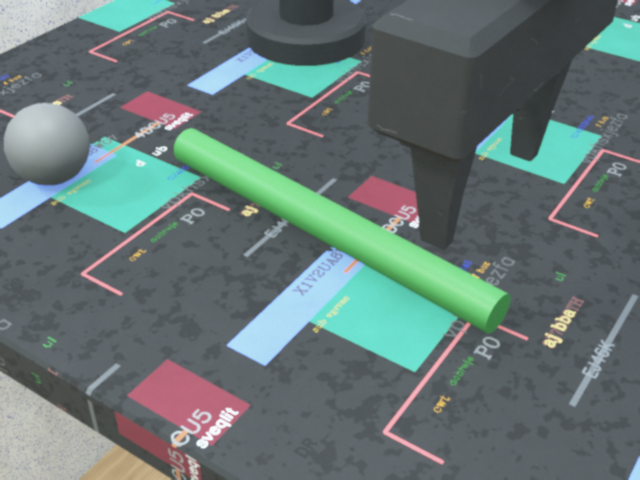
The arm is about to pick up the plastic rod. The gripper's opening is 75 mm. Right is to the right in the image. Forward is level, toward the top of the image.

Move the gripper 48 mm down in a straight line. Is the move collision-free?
Yes
